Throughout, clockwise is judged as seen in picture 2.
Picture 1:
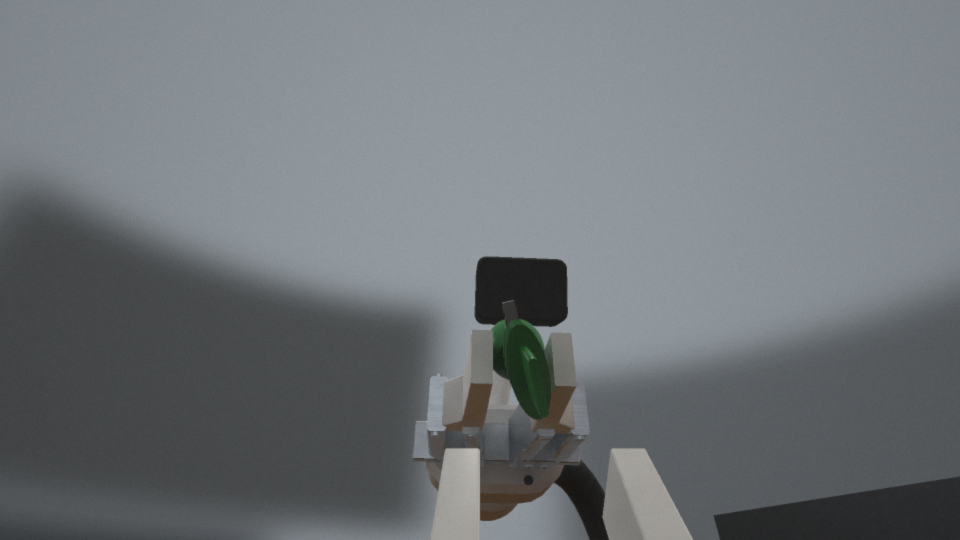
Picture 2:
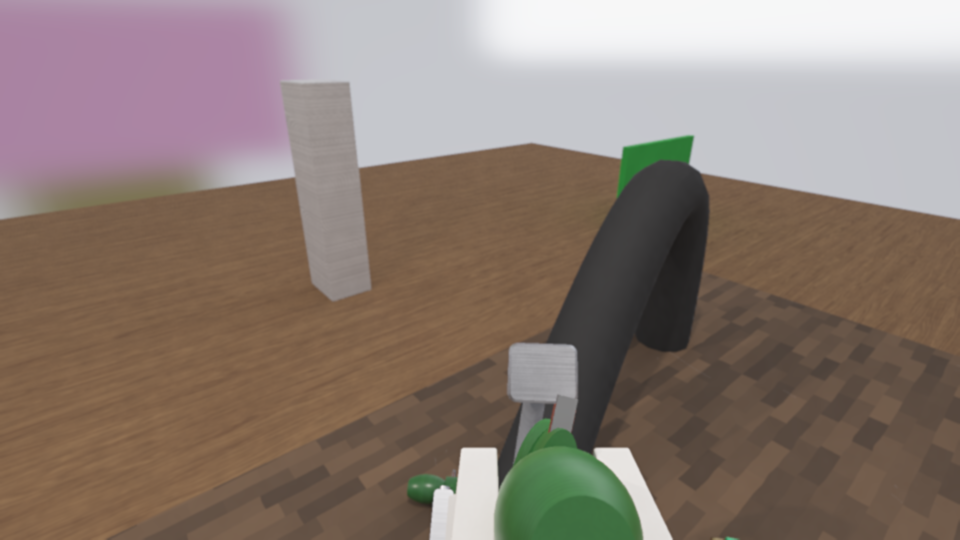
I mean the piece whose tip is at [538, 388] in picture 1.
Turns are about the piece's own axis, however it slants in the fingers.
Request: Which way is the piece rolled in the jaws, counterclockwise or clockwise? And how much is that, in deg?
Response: 15° clockwise
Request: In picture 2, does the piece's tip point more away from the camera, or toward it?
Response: away
